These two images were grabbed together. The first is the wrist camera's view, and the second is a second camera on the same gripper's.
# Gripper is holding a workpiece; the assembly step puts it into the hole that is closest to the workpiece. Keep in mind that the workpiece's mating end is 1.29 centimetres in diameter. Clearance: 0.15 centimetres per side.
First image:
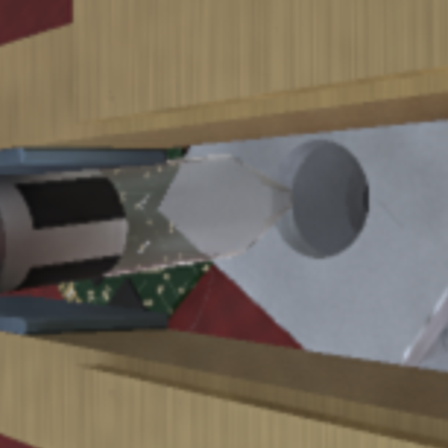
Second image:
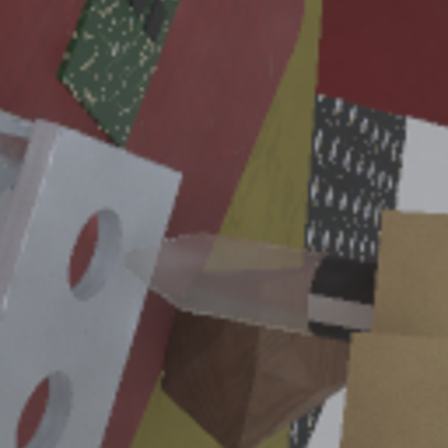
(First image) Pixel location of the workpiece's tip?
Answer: [284, 198]
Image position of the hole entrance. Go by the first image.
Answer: [318, 199]
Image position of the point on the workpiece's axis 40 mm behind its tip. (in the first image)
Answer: [54, 227]
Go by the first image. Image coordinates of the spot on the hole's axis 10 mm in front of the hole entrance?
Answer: [270, 198]
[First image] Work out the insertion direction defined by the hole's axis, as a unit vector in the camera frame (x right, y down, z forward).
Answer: [0.77, -0.01, 0.64]
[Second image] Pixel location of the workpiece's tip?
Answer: [129, 259]
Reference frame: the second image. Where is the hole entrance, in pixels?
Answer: [95, 254]
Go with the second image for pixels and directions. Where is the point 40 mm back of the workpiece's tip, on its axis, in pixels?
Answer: [353, 300]
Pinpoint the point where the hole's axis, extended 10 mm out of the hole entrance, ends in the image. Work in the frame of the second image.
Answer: [148, 269]
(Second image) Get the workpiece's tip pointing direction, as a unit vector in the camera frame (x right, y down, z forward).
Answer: [-0.94, -0.12, 0.31]
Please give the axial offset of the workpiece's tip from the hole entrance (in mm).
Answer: 5.7 mm
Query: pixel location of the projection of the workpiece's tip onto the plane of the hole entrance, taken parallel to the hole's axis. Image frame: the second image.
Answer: [99, 251]
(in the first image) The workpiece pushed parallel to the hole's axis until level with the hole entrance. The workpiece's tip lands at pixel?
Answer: [311, 198]
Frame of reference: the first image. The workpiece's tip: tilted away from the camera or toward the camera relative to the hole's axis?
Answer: Toward
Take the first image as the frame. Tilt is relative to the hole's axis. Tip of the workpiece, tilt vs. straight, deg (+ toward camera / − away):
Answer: 2°
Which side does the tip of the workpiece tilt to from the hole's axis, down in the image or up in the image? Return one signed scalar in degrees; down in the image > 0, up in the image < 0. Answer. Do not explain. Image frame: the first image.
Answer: -5
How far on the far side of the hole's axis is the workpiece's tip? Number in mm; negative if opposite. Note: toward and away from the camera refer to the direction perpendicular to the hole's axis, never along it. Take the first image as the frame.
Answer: 1.1
